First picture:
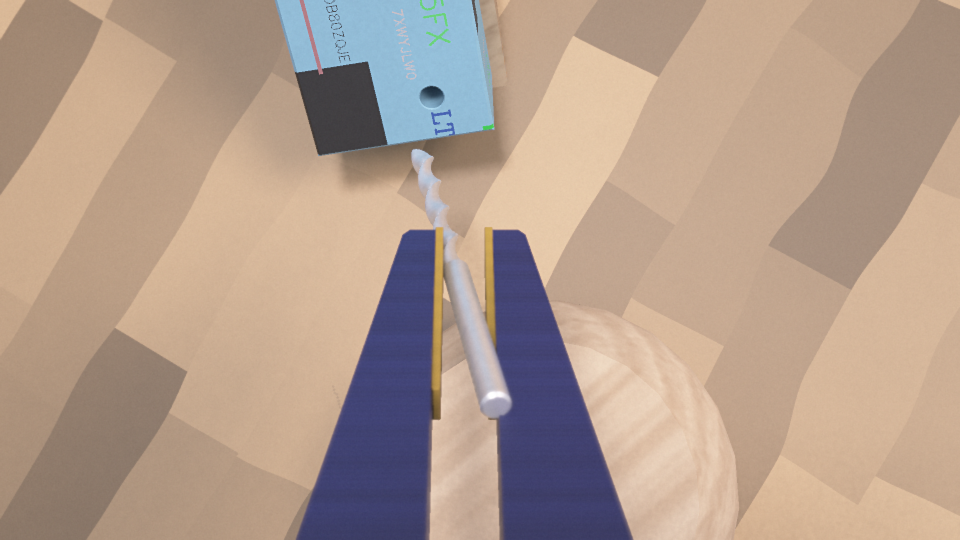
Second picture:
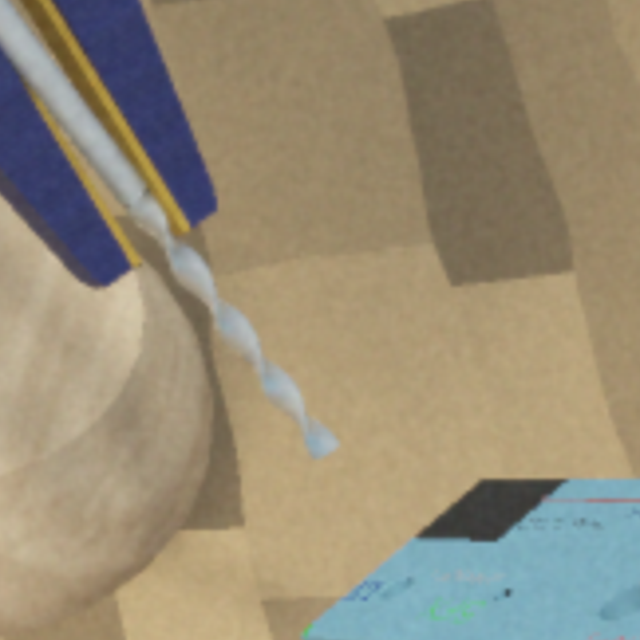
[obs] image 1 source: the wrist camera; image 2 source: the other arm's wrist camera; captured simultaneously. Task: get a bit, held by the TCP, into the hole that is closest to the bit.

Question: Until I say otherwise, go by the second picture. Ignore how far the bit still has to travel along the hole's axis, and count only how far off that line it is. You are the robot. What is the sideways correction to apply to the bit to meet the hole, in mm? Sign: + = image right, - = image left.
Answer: -1 mm
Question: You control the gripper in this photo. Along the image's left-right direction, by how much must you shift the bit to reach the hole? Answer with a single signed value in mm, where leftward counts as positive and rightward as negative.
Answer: +1 mm
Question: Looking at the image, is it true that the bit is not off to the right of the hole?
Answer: No
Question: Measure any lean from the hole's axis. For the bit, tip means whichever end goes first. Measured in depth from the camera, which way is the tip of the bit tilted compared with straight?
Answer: Away from the camera
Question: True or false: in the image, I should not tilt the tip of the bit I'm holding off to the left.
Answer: False
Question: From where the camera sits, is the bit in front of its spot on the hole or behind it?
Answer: behind
